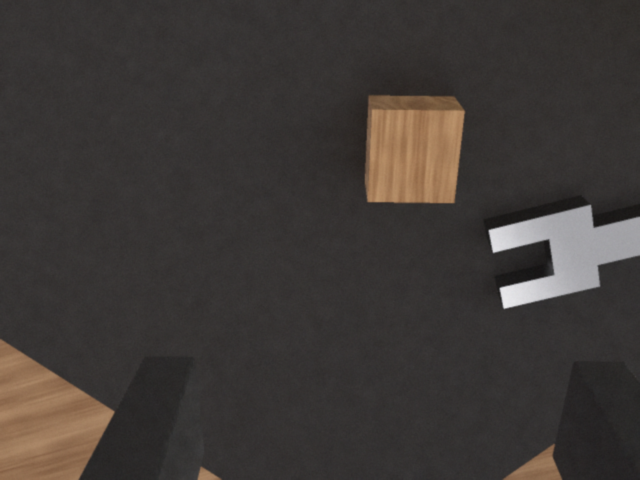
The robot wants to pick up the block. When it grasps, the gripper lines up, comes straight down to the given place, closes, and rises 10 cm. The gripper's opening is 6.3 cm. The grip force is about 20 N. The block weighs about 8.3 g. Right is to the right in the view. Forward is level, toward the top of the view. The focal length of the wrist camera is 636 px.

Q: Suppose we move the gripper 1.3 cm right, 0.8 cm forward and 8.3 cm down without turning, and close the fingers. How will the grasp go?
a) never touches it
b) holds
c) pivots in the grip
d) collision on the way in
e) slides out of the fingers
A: a

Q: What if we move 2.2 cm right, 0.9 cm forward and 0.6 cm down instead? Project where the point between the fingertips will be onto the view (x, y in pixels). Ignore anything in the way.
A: (507, 344)

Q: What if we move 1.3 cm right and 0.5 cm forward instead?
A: (460, 386)

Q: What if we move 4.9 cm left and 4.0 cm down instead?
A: (152, 288)

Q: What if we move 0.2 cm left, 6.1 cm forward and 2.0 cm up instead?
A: (402, 84)

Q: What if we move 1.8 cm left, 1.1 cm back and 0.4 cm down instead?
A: (279, 439)

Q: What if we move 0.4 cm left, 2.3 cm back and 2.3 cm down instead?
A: (352, 419)

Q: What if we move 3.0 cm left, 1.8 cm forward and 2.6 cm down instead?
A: (222, 247)

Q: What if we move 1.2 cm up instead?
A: (386, 461)
